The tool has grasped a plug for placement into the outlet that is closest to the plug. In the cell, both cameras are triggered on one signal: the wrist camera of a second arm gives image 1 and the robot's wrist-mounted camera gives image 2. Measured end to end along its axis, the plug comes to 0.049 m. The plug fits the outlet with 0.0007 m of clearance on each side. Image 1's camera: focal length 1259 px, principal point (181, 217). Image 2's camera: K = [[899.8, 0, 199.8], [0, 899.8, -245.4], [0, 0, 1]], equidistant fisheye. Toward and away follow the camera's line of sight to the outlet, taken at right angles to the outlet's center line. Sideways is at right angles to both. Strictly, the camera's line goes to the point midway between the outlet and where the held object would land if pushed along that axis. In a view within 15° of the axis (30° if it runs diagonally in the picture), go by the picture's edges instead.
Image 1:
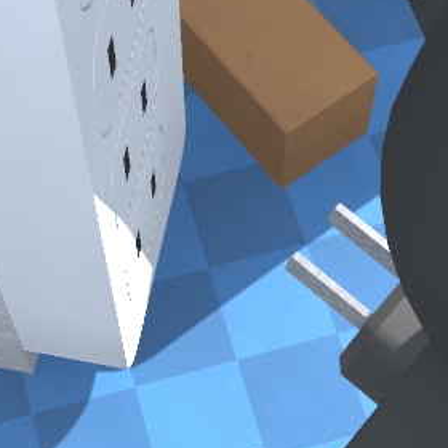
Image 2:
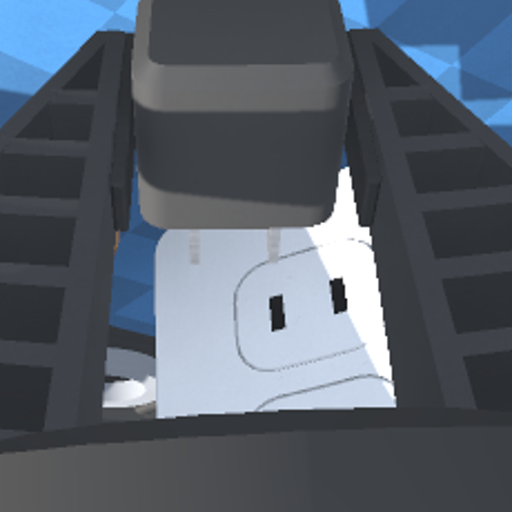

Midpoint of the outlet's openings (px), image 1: (146, 214)
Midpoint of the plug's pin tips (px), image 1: (311, 235)
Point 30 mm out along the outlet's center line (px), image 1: (307, 241)
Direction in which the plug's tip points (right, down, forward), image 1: [-0.76, -0.63, 0.18]
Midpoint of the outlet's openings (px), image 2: (307, 304)
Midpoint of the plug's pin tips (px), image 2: (233, 251)
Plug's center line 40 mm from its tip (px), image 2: (239, 75)
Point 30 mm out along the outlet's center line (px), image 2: (237, 243)
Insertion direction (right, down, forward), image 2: [0.47, 0.76, 0.45]
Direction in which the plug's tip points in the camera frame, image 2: [0.00, 0.94, 0.35]
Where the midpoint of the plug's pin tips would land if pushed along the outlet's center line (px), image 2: (305, 312)
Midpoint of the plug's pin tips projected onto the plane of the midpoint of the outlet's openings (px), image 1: (146, 207)
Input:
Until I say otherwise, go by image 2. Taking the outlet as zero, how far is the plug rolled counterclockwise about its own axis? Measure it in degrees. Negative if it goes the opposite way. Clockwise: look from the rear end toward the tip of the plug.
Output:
0
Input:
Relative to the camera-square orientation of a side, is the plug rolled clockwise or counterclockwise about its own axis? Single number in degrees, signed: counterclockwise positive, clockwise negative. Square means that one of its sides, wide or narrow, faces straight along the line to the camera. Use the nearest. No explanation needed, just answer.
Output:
3
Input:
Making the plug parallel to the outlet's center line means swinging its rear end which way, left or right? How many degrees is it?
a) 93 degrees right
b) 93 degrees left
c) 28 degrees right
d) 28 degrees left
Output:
d
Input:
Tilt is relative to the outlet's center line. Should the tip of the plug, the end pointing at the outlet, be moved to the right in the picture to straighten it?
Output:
Yes
